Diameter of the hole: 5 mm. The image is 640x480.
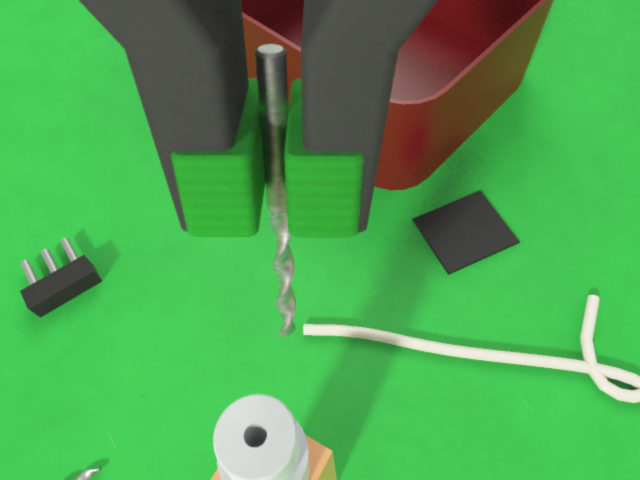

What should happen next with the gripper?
Tilt the grasped bit's tail end 4 deg left and 13 deg closer to the camera, pivoting on its leading end. Move the grasped bit 12 mm left and 18 mm closer to the camera. Then push it straight in.
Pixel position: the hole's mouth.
(255, 435)
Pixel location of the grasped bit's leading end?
(287, 331)
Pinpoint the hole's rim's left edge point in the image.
(243, 438)
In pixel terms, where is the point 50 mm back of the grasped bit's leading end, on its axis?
(275, 134)
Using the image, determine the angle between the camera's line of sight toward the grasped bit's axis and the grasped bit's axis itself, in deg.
38 deg
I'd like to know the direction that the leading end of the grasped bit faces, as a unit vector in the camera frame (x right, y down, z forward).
[-0.01, 0.75, 0.66]
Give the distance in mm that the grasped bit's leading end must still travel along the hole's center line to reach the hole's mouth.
7 mm
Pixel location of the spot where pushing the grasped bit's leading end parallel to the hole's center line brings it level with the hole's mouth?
(288, 344)
